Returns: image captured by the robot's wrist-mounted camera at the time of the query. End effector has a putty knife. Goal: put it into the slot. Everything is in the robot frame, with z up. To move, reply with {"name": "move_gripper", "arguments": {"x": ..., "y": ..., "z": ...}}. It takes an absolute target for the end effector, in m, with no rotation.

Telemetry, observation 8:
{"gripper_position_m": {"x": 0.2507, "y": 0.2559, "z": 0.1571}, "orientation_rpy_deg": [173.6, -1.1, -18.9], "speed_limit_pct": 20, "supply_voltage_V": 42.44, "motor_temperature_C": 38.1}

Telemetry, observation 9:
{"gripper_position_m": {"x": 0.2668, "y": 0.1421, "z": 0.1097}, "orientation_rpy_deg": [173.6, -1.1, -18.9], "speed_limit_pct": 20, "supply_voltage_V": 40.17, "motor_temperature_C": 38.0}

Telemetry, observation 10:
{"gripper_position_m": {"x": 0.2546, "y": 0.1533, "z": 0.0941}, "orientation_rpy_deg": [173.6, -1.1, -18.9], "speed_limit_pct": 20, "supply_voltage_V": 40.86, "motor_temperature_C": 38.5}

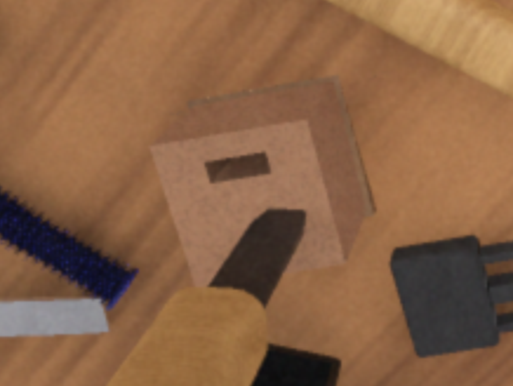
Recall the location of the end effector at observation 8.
{"x": 0.2507, "y": 0.2559, "z": 0.1571}

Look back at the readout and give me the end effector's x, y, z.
{"x": 0.2546, "y": 0.1533, "z": 0.0941}
